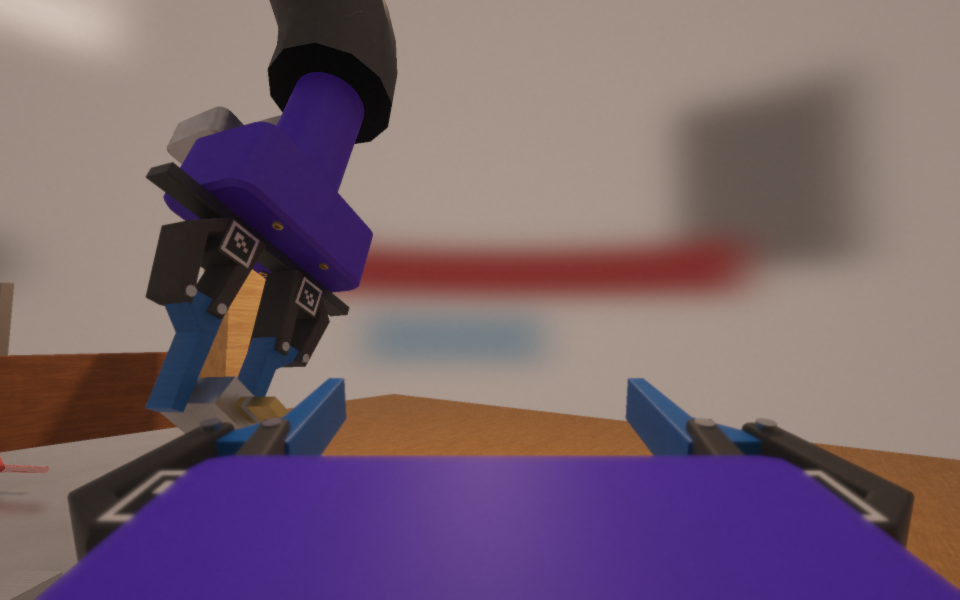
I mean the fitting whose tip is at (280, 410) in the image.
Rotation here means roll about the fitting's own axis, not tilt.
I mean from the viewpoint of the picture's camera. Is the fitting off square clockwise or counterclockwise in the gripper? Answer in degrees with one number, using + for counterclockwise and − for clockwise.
-19
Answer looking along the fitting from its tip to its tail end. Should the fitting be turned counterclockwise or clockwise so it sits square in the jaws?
counterclockwise
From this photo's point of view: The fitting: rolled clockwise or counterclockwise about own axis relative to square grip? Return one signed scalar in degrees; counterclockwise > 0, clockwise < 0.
-19
